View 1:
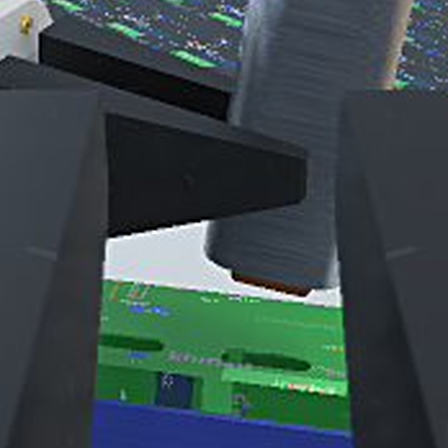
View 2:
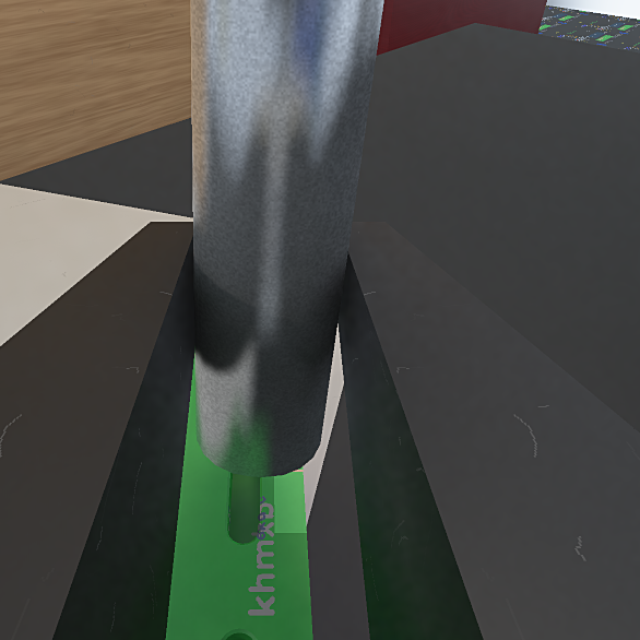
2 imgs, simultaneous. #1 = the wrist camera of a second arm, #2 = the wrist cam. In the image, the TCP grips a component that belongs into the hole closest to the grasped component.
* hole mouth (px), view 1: (265, 359)
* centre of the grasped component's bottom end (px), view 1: (269, 285)
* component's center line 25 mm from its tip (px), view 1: (290, 188)
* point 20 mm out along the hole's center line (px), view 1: (271, 283)
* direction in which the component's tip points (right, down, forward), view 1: [-0.17, 0.90, 0.40]
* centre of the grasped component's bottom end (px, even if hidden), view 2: (257, 424)
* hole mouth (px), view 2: (244, 488)
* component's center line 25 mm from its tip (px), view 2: (264, 308)
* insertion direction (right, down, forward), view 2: [0.00, 0.81, 0.58]
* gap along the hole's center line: 20.7 mm
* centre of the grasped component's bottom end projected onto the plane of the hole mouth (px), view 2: (258, 488)
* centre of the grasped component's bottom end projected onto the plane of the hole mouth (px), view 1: (264, 365)

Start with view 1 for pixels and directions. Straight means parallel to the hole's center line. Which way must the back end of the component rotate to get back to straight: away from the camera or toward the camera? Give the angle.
Away from the camera, 4°

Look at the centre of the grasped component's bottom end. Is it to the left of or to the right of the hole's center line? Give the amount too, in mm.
left, 0.3 mm

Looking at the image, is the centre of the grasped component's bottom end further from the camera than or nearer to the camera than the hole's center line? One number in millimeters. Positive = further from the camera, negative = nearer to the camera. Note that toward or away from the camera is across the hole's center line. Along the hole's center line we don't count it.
-2.8

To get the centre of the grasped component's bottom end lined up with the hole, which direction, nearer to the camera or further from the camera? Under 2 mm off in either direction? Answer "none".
further

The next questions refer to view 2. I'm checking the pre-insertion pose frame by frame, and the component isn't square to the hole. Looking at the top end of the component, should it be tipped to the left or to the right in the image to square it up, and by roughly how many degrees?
To the left, about 4°

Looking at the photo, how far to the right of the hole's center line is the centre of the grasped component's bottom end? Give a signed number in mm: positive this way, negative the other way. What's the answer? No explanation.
2.8

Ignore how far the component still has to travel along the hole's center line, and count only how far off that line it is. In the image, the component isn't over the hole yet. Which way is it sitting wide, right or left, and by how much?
Right, 2.8 mm
